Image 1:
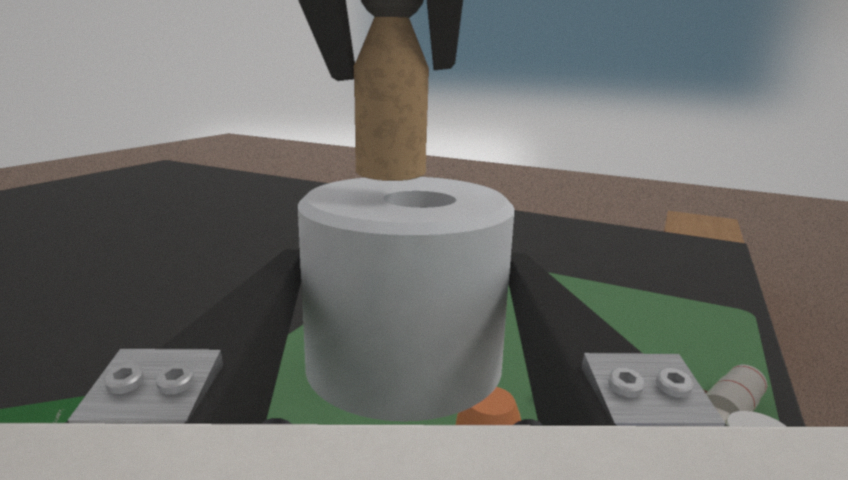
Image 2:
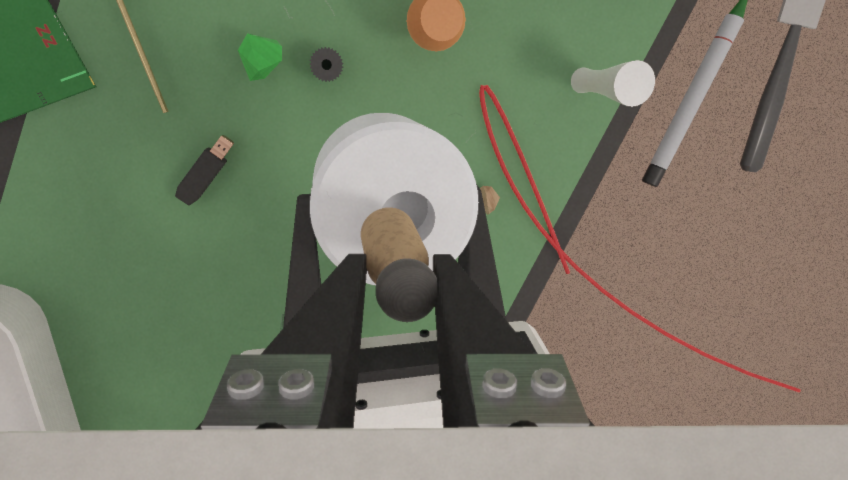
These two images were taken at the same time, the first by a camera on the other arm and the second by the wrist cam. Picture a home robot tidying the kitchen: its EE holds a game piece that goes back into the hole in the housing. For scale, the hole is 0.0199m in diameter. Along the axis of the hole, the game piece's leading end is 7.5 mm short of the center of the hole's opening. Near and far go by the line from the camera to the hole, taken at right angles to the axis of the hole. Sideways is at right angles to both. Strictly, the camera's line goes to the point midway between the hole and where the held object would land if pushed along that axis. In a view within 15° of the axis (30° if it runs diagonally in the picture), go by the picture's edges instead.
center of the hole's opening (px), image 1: (419, 198)
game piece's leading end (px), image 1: (390, 172)
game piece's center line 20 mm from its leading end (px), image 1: (391, 94)
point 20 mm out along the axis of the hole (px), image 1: (421, 123)
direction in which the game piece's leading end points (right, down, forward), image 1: [-0.03, 0.93, 0.36]
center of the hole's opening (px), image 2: (407, 219)
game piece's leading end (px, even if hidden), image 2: (387, 233)
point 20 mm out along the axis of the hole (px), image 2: (416, 234)
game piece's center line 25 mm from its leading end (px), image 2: (397, 261)
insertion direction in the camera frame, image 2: [-0.17, -0.28, 0.94]
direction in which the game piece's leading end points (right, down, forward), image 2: [-0.17, -0.34, 0.92]
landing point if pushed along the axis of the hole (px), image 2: (385, 227)
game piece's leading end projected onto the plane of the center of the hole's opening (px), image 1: (390, 200)
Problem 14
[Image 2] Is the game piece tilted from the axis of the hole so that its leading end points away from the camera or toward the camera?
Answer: toward
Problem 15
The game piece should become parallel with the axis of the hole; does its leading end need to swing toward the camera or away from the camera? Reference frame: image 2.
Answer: away
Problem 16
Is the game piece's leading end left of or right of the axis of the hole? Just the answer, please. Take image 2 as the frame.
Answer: left
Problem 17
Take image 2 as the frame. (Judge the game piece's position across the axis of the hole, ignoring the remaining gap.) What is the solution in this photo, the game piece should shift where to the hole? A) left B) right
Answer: B
